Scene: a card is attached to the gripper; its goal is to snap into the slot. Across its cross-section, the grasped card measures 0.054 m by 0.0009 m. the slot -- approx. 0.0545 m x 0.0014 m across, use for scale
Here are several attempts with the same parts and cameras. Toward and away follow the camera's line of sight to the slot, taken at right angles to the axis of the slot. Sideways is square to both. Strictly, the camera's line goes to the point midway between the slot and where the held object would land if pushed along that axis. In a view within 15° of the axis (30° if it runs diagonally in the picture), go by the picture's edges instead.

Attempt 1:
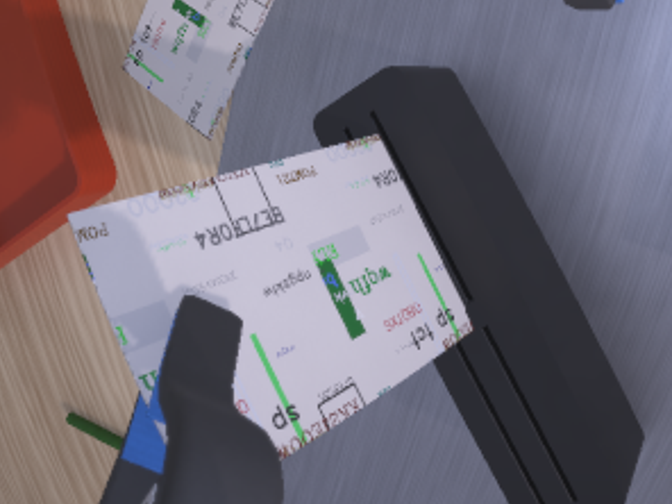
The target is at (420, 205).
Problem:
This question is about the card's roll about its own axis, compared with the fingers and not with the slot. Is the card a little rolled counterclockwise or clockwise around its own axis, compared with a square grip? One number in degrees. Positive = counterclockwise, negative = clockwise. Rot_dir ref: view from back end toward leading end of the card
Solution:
-26

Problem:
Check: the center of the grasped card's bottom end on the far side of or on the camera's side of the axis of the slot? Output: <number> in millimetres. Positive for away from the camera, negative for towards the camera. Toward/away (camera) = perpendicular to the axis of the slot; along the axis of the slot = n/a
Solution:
-0.5

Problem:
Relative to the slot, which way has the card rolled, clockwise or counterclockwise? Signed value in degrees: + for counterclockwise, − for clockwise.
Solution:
-1

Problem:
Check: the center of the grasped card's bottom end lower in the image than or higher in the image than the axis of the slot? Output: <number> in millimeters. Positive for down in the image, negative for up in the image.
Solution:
+6.5

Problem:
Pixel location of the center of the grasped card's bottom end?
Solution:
(426, 231)

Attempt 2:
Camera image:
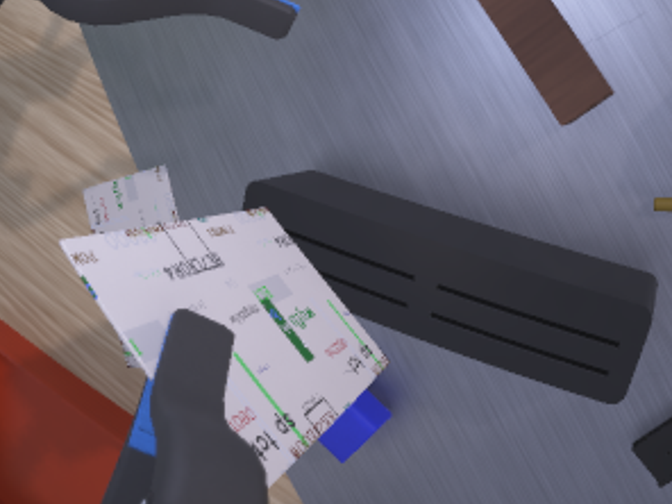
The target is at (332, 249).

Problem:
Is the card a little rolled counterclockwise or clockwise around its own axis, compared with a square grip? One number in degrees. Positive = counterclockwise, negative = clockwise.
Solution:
-13

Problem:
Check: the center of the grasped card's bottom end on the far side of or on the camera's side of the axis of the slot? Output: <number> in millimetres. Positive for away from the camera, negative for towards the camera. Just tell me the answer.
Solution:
-8.4

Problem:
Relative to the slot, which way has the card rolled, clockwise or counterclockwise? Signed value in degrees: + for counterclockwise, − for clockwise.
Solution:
-34

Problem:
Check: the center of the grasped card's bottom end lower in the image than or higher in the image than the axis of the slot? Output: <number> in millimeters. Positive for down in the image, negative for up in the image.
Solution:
+8.5

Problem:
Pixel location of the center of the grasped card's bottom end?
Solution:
(326, 285)

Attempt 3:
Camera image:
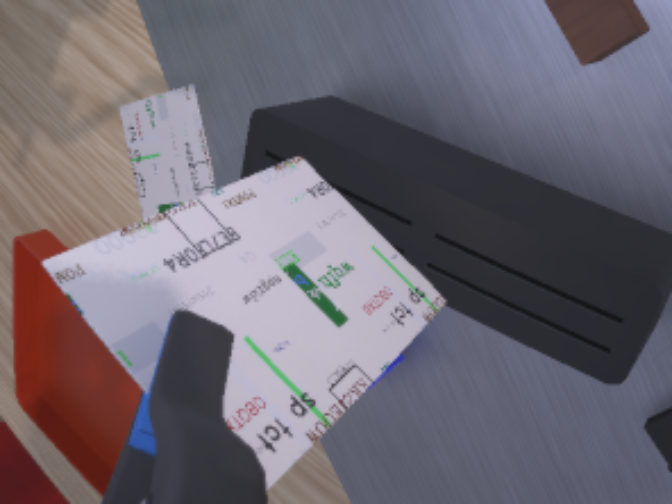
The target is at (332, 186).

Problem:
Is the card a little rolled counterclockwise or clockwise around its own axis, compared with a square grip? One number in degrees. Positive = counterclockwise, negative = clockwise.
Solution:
-7

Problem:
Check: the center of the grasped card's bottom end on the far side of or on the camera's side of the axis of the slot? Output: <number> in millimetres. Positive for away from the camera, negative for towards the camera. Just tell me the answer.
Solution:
-18.3

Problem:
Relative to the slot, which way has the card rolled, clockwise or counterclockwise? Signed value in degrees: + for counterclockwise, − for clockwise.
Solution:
-25

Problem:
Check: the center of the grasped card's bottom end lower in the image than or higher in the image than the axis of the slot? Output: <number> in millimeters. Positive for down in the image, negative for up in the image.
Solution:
+14.6

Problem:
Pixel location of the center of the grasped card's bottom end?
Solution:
(372, 227)

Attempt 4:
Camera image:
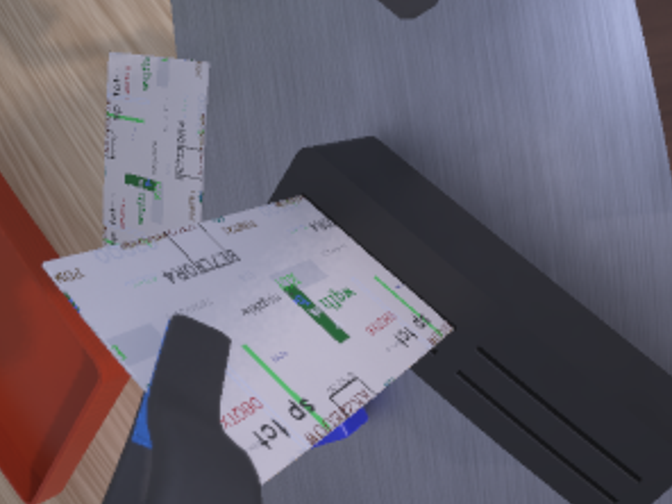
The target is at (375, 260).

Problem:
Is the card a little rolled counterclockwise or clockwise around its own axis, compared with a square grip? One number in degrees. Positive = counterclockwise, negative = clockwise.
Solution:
0

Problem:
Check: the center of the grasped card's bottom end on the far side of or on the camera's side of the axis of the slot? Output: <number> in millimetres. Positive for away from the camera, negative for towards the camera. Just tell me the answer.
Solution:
0.0

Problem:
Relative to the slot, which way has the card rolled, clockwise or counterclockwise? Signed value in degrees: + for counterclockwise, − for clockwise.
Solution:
0

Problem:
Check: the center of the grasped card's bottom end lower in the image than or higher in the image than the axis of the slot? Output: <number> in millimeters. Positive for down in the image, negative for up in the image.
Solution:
0.0

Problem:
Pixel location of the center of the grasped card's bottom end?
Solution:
(374, 261)

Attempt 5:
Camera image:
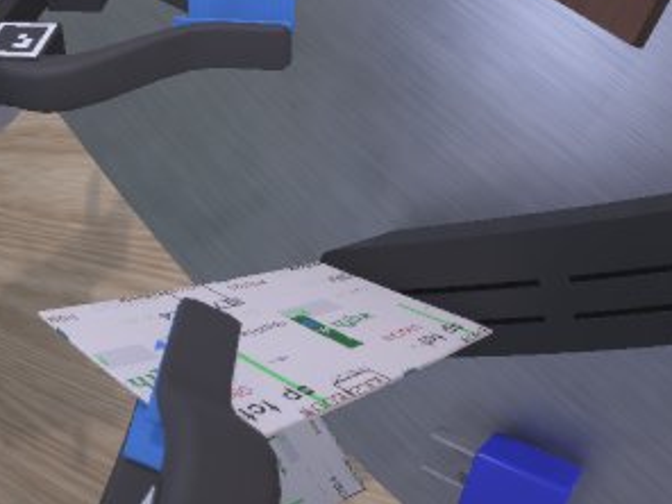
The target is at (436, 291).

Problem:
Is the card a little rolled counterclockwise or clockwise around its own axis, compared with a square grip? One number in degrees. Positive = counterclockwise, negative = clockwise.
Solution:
+25

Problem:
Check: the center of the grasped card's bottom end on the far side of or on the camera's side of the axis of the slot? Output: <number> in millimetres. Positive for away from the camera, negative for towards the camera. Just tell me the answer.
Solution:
+8.3

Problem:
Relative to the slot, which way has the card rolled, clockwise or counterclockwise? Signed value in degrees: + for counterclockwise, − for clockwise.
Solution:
-21

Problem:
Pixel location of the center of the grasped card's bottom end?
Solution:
(400, 295)

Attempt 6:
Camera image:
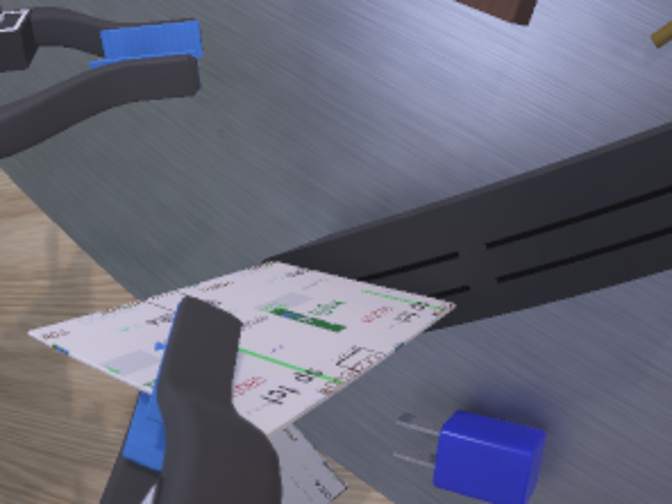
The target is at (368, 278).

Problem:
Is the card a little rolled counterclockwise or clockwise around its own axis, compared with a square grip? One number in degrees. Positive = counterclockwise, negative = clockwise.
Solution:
+30

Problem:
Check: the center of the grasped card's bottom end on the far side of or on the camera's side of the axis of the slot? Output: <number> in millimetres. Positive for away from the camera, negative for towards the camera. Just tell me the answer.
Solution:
+0.1

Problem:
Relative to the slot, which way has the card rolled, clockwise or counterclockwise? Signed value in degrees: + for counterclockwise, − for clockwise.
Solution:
-26

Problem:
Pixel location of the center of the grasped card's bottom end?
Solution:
(360, 283)

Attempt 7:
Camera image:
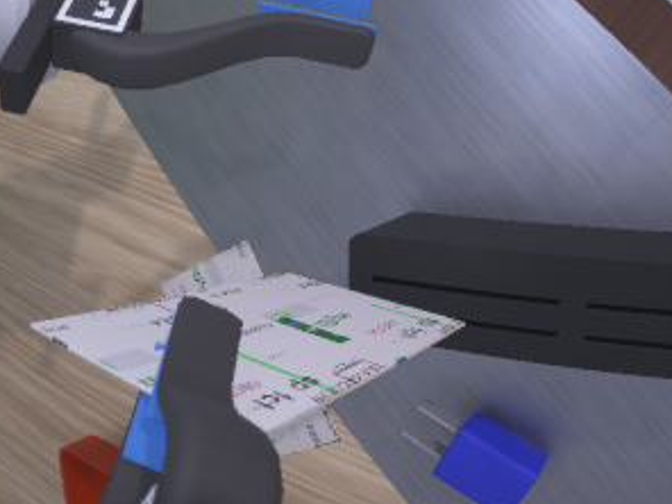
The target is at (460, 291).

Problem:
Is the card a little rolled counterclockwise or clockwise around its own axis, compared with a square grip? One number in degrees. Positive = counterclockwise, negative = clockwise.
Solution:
+29

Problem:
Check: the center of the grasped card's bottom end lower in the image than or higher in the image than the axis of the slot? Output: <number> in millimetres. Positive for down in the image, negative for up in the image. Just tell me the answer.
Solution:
-0.5

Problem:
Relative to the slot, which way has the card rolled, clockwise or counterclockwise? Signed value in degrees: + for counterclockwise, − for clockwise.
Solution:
-6

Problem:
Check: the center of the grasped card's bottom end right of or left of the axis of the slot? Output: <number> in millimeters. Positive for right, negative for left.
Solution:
-18.8

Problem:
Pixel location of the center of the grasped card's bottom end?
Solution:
(370, 297)

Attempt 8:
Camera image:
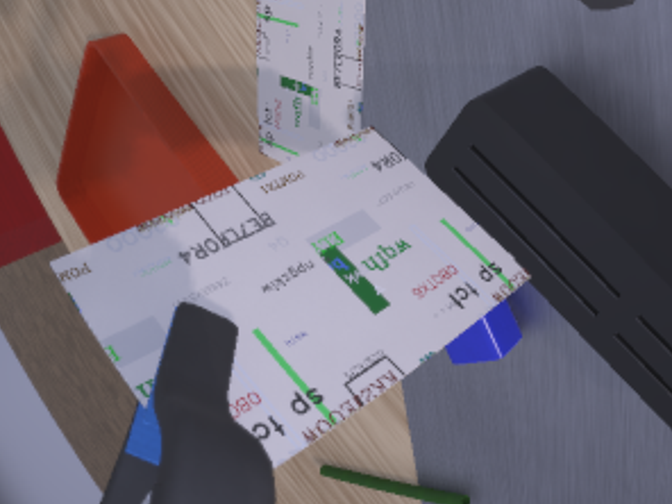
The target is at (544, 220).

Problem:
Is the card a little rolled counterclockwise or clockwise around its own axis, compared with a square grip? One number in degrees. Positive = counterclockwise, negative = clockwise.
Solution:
-2

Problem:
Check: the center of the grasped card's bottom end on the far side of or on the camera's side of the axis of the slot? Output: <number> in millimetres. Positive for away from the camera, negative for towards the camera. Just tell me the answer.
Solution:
+2.2

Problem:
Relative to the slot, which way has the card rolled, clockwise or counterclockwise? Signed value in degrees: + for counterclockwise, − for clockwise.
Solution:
+7

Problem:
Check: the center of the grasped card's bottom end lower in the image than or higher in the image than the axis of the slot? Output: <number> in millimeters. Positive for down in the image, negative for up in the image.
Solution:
-18.9

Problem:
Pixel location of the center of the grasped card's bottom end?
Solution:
(448, 198)
